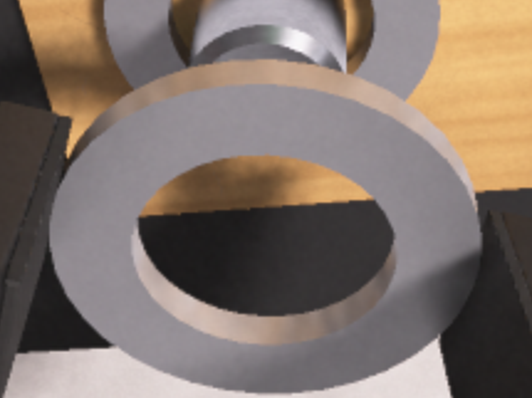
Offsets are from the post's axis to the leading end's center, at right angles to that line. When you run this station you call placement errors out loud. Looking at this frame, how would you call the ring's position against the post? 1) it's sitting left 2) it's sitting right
2

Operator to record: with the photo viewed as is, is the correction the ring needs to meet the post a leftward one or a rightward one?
Leftward
